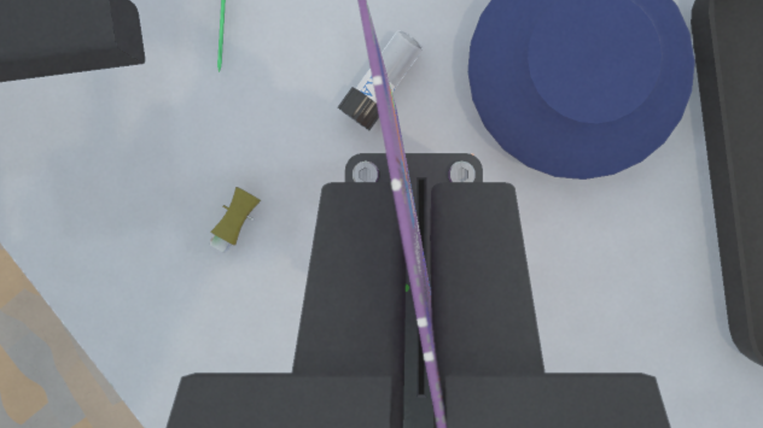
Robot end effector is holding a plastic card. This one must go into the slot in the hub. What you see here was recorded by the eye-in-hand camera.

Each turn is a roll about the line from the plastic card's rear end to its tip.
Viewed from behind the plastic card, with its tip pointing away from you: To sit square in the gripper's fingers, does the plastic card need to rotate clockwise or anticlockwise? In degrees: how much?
11° clockwise
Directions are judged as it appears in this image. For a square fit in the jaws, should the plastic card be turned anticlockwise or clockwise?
clockwise
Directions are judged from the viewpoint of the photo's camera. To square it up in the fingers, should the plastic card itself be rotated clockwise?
yes
